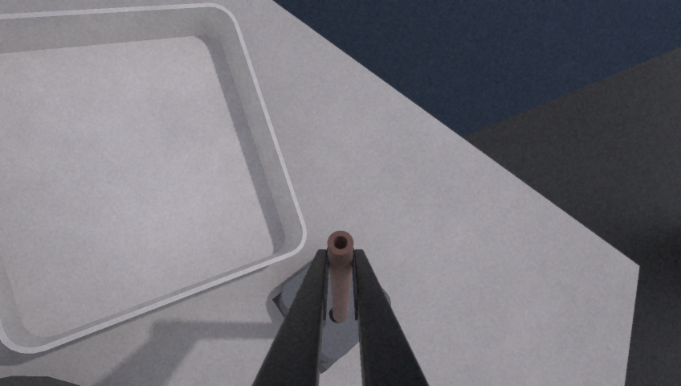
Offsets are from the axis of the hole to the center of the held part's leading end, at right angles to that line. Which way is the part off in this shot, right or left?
It's off to the left.

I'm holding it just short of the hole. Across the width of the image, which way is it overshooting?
To the left.

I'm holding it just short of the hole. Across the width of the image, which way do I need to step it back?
To the right.

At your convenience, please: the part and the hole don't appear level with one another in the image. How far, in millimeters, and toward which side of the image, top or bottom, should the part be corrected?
Toward the top, 4.5 mm

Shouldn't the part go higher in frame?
Yes

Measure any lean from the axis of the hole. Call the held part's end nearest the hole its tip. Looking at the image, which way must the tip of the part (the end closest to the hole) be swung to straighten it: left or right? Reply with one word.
left

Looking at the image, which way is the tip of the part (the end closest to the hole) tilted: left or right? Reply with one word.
right

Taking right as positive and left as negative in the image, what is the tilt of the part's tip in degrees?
13°
